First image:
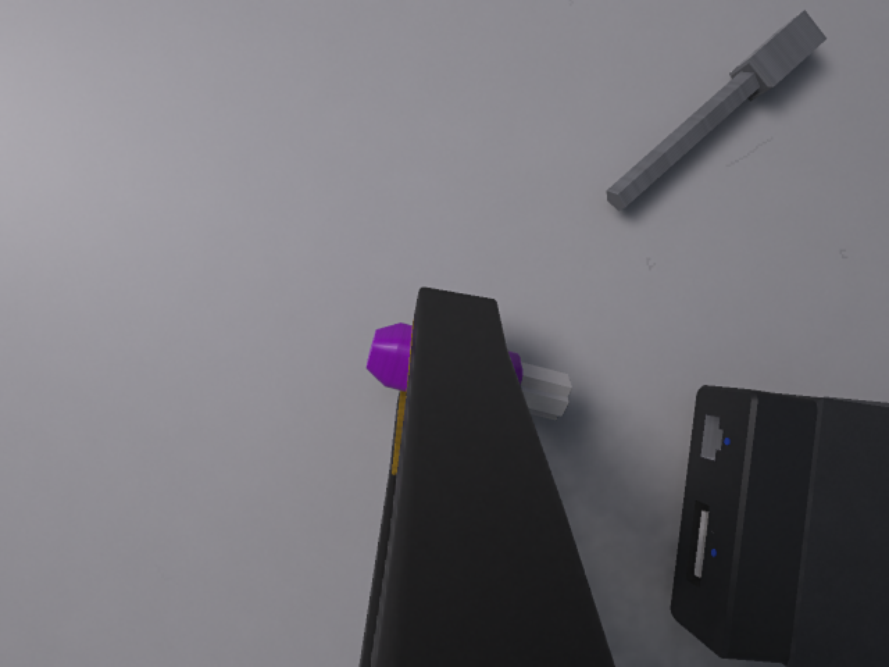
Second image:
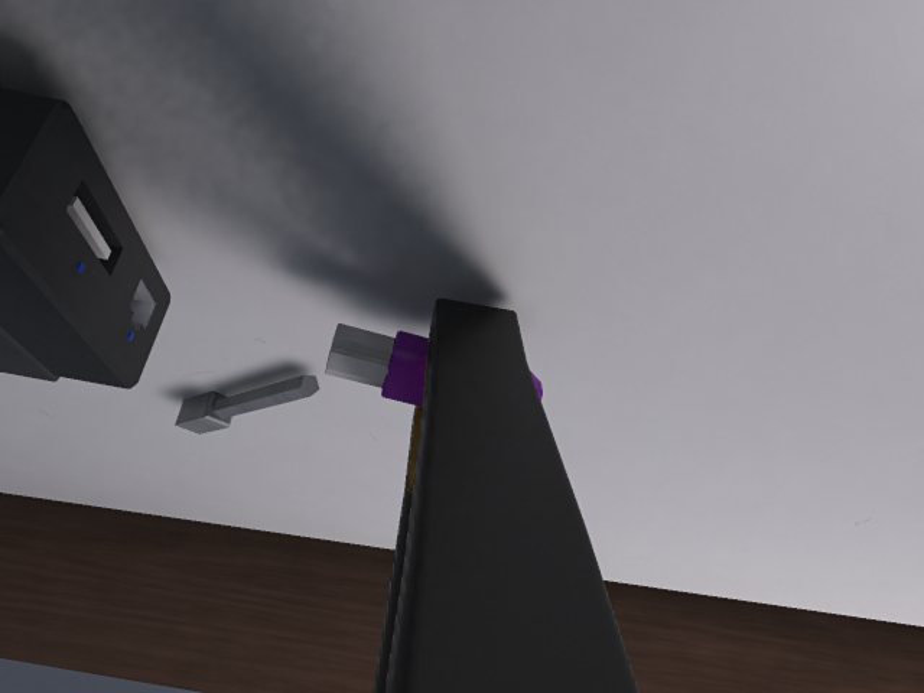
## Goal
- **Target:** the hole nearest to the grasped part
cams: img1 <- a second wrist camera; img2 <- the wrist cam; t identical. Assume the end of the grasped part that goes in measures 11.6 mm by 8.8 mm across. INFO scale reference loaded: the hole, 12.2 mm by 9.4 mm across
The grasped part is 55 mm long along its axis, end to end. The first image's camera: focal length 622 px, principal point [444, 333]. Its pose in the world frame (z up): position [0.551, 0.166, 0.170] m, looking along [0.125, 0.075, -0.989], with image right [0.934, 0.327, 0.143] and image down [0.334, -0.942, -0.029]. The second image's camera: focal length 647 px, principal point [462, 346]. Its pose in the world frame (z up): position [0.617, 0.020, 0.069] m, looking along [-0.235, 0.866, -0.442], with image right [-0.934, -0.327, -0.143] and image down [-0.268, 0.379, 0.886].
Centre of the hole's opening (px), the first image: [710, 437]
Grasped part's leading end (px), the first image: [562, 397]
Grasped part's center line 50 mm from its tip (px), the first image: [389, 353]
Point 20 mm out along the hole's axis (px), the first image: [645, 428]
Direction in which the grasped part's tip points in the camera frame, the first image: [0.96, 0.25, 0.15]
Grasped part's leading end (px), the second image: [331, 348]
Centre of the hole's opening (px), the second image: [143, 304]
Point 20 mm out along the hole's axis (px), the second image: [226, 320]
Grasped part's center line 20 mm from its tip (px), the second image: [408, 367]
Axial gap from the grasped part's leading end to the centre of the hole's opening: 45.2 mm
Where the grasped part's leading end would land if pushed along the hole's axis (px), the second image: [150, 313]
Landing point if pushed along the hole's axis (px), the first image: [711, 418]
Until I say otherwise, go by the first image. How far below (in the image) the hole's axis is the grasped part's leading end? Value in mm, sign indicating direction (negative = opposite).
-5.5
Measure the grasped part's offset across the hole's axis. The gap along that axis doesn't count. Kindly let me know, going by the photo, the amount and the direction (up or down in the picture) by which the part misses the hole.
Up, 5.5 mm
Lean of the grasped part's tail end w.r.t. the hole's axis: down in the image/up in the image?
Up
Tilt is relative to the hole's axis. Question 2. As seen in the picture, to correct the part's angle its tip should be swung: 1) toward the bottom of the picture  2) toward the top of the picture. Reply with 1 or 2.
2
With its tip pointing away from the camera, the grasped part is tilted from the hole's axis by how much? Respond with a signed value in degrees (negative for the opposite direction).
2
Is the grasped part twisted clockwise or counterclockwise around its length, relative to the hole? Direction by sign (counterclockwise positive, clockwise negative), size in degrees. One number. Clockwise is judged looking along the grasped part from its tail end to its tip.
-33
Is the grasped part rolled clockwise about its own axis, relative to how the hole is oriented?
Yes
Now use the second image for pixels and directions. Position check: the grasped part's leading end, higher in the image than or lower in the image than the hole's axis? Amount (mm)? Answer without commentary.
Lower, 1.8 mm
